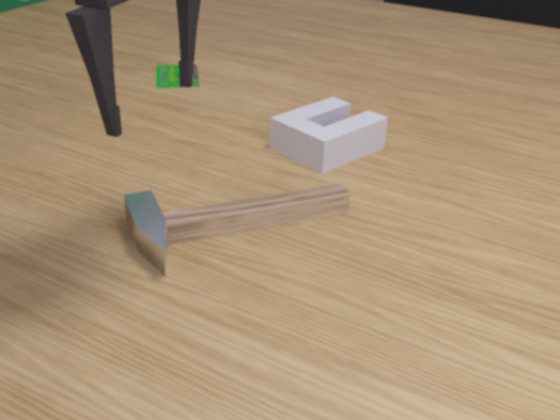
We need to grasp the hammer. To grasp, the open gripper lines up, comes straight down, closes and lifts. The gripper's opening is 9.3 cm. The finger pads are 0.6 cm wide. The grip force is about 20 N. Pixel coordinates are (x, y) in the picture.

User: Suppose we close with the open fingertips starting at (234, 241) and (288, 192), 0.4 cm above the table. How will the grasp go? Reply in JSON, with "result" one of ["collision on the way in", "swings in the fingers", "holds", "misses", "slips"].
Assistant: {"result": "swings in the fingers"}
